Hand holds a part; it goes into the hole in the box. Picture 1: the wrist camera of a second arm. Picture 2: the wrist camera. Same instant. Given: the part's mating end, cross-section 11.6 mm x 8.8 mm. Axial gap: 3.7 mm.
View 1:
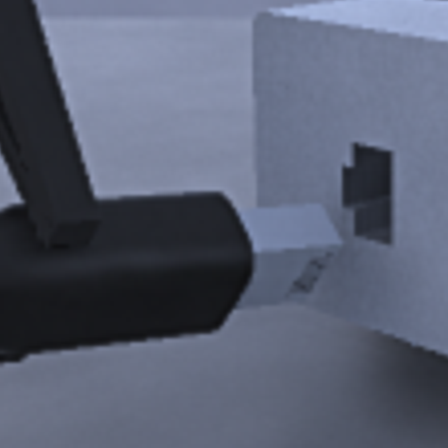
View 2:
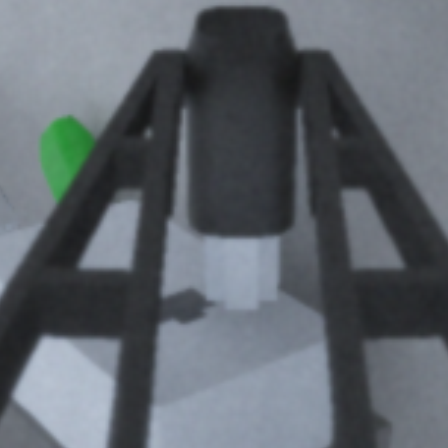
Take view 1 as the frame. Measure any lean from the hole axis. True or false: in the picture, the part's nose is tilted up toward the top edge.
False
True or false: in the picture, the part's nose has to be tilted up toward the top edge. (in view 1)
True
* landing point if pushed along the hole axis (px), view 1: [335, 247]
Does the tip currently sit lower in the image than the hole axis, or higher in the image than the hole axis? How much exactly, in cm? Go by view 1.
0.53 cm lower
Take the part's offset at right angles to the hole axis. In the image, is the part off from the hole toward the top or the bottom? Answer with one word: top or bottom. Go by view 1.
bottom
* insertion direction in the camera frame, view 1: [0.77, -0.16, 0.62]
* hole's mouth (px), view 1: [372, 194]
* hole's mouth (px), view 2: [175, 305]
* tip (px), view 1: [314, 252]
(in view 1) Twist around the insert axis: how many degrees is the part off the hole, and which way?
38°, clockwise
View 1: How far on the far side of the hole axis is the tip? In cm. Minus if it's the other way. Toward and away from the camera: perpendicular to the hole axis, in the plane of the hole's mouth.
+0.95
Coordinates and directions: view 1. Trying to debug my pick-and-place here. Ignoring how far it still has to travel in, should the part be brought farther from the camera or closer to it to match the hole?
Closer
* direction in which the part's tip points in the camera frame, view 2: [0.00, 0.93, 0.37]
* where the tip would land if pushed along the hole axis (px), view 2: [240, 308]
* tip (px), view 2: [241, 289]
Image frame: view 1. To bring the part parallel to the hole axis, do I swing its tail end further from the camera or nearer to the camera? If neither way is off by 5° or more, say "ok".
ok
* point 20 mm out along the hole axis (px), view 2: [177, 198]
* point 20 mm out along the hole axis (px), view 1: [248, 224]
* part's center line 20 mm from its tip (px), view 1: [181, 265]
